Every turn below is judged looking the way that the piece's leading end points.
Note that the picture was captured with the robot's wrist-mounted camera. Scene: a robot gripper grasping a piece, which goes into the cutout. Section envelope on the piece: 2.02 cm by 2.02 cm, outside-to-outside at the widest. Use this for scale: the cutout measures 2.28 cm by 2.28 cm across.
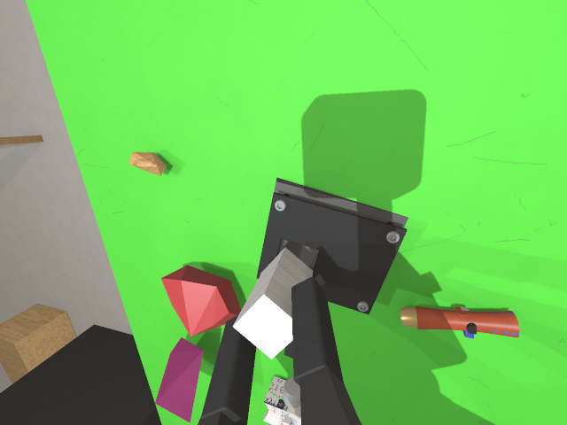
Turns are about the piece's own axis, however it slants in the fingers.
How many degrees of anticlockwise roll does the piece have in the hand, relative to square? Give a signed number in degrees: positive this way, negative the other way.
17
